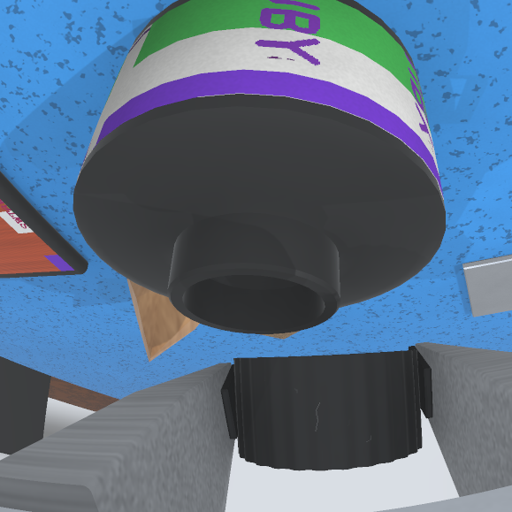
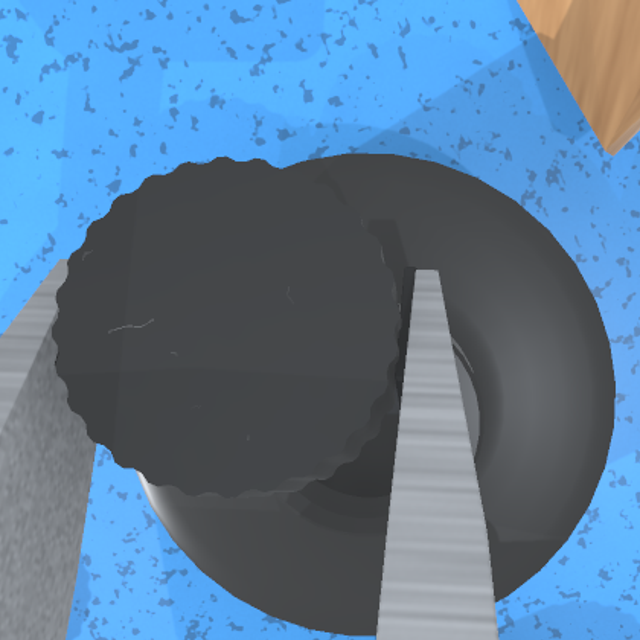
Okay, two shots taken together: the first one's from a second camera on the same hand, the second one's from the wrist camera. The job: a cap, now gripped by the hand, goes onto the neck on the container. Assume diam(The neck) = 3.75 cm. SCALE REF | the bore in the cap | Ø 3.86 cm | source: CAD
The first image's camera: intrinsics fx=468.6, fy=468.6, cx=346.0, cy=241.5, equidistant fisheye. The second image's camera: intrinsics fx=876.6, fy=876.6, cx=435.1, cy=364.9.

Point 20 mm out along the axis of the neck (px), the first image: (250, 398)
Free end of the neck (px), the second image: (365, 424)
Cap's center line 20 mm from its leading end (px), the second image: (230, 325)
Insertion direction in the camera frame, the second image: [-0.02, -0.15, 0.99]
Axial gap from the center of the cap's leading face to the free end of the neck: 7.4 mm
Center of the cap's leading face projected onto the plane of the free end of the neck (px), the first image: (324, 325)
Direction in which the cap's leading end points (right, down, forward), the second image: [-0.01, 0.14, 0.99]
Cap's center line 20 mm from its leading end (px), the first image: (330, 440)

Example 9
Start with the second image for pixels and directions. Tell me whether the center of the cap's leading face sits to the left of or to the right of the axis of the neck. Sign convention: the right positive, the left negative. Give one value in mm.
-14.7
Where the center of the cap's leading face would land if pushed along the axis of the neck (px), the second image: (269, 344)

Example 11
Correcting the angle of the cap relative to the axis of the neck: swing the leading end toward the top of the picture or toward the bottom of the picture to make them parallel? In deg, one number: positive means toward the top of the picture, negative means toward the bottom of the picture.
17

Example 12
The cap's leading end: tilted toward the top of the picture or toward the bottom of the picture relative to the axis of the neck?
Down
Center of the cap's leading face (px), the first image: (325, 355)

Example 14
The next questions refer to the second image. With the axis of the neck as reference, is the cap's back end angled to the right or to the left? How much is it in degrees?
Left, 1 deg
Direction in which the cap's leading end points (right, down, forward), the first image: [-0.05, -0.97, 0.24]
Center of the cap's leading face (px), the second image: (261, 350)
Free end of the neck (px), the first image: (253, 306)

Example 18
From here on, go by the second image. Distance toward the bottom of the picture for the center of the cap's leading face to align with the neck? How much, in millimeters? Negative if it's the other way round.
12.7

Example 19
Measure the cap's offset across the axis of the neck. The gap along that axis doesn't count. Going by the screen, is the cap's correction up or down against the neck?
The correction is down on the screen.

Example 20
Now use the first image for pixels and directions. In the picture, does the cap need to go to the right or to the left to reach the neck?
It needs to go to the left.
